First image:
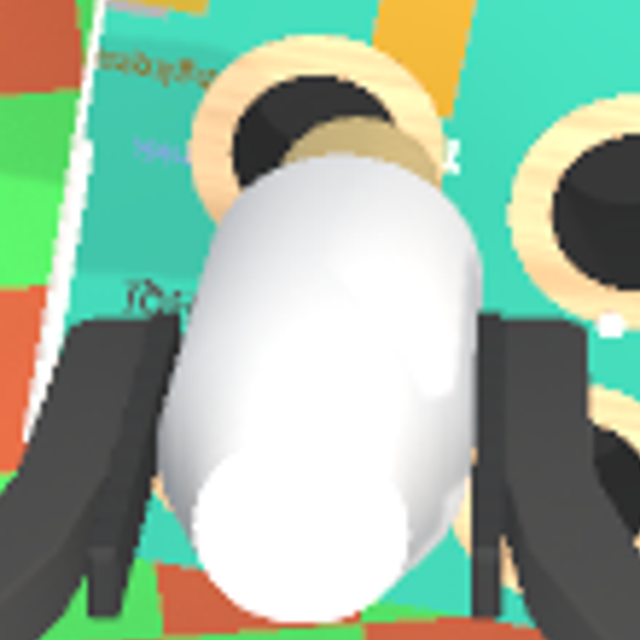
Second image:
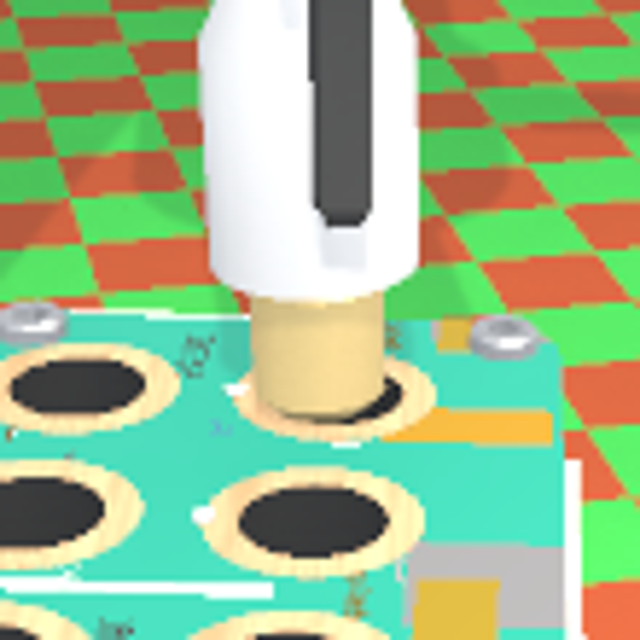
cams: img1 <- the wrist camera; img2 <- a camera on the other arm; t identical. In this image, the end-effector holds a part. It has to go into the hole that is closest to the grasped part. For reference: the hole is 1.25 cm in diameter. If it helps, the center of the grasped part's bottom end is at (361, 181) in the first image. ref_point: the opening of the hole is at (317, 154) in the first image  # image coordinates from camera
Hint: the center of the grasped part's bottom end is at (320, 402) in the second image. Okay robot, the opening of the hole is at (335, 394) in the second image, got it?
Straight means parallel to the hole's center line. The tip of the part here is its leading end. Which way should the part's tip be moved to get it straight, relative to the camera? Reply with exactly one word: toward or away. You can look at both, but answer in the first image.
away
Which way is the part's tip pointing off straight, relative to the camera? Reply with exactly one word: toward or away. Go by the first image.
toward
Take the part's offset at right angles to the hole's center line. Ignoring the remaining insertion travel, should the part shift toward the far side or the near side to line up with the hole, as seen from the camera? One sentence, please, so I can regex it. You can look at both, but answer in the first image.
It should shift toward the near side.
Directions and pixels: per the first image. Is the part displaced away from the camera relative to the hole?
Yes
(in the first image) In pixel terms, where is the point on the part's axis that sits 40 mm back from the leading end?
(303, 518)
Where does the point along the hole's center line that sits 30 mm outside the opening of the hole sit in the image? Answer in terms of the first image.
(278, 372)
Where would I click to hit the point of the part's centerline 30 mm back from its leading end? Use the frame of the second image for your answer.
(309, 85)
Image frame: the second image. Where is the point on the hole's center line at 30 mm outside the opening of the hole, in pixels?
(334, 83)
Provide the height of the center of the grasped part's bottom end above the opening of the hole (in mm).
1 mm
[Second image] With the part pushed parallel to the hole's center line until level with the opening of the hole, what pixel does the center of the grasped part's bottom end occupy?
(320, 411)
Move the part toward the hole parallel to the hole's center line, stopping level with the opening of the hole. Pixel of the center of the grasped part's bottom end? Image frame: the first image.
(362, 176)
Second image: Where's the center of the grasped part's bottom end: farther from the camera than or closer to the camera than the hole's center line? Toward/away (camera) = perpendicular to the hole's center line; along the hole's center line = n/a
closer
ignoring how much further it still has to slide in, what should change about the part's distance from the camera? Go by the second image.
make it farther
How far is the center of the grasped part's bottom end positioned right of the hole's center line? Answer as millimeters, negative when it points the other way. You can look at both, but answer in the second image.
-1
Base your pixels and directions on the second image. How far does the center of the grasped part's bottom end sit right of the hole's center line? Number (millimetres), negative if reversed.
-1
